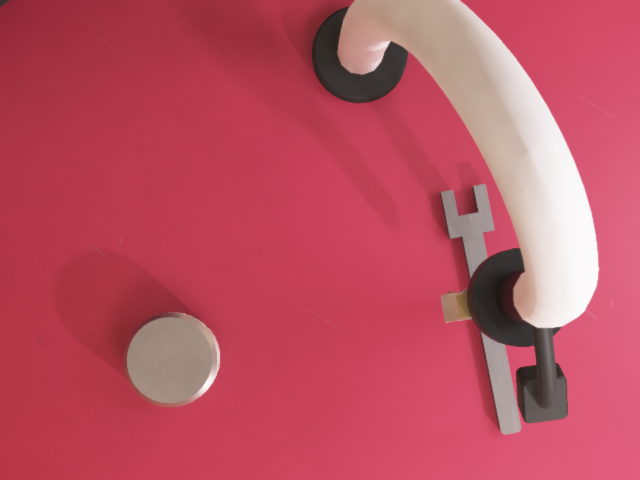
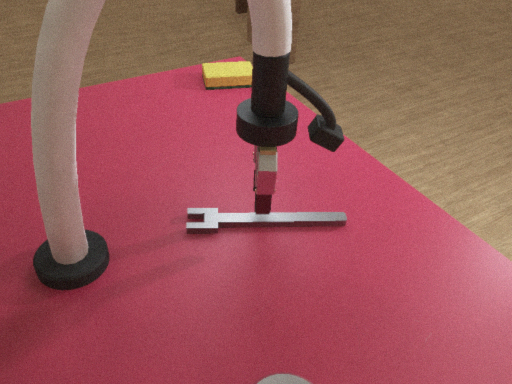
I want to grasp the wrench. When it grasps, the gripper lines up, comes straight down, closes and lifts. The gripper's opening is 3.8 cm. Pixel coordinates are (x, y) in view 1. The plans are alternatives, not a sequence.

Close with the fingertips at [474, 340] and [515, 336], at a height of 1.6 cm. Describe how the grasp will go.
The fingers miss it, and close on air.

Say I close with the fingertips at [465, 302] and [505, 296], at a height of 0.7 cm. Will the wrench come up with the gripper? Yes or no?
Yes

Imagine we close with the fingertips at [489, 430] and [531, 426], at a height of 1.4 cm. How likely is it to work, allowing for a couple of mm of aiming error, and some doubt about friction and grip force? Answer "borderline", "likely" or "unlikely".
unlikely

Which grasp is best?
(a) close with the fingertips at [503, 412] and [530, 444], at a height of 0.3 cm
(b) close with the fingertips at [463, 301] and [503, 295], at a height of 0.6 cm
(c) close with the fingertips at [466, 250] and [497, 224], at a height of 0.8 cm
(b)
